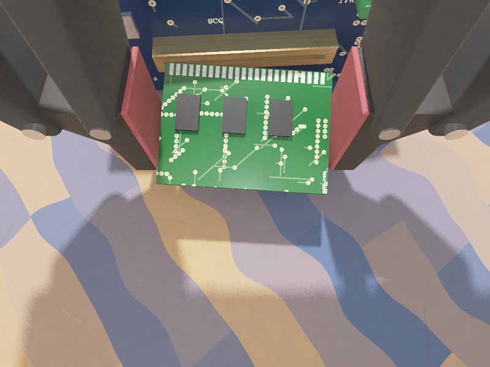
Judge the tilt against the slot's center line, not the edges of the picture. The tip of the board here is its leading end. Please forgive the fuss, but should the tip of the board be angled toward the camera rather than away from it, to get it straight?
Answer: No

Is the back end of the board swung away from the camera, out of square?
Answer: Yes

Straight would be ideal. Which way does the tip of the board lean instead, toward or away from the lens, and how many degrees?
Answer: Toward the lens, 13°

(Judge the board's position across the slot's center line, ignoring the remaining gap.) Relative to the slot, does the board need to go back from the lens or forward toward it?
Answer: Back from the lens, 1.9 mm.

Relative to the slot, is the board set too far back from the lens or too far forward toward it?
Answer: Too far forward toward the lens, 1.9 mm.

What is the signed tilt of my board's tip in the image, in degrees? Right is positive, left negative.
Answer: 8°

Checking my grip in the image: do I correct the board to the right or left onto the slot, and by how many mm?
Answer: Left, 0.8 mm

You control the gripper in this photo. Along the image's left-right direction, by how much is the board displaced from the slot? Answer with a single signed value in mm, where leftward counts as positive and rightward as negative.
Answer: -0.8 mm
